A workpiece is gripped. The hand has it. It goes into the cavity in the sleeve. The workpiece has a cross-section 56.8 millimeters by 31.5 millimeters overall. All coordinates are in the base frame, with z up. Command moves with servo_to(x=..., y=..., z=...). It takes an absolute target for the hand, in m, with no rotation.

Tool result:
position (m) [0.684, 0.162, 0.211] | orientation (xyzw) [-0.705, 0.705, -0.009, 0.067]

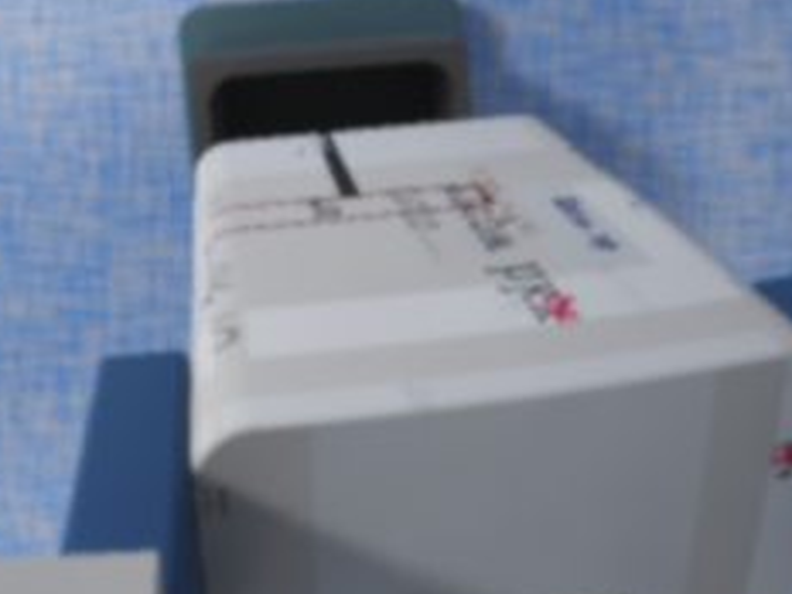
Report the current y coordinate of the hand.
0.162 m
